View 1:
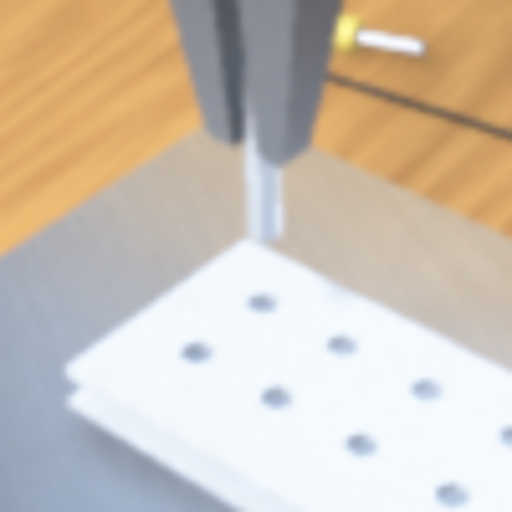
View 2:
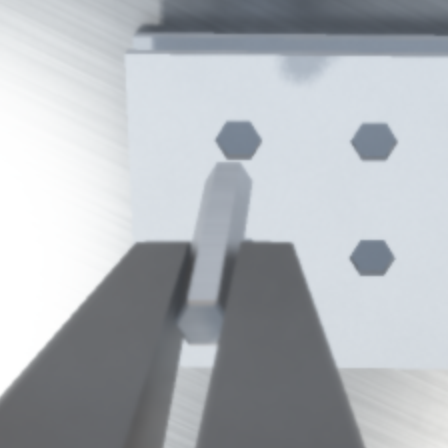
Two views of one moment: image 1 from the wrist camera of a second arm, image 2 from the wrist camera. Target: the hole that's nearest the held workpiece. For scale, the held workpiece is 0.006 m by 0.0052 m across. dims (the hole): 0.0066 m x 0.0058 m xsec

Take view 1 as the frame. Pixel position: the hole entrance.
[263, 303]

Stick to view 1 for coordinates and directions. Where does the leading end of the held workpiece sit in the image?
[264, 234]

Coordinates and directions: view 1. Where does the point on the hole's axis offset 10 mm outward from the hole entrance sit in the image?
[261, 260]

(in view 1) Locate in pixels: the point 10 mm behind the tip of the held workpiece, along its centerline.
[263, 188]

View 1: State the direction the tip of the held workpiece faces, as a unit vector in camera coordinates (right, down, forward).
[0.02, 0.74, 0.68]

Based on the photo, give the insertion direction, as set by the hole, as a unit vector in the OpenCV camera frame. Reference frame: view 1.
[0.03, 0.74, 0.67]

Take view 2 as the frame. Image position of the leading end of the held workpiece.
[229, 180]

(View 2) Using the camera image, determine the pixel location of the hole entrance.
[238, 140]

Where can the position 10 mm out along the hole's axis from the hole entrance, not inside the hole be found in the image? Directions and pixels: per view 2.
[232, 170]

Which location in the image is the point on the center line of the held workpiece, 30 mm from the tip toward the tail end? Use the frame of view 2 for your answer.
[207, 299]

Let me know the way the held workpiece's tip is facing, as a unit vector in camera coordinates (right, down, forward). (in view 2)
[0.00, -0.30, 0.95]

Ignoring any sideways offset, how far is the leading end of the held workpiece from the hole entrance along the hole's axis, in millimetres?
15.1 mm

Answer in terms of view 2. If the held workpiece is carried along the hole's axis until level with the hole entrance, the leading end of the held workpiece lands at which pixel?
[238, 134]

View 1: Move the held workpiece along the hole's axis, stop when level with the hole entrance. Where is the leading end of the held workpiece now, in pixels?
[266, 300]

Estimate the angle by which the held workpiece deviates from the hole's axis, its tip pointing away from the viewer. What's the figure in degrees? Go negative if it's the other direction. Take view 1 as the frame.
0.4

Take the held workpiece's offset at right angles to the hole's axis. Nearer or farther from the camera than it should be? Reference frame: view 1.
farther

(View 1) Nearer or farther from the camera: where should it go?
nearer

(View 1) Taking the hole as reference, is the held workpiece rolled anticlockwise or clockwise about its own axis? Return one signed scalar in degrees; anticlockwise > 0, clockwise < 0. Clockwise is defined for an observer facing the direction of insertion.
0.4
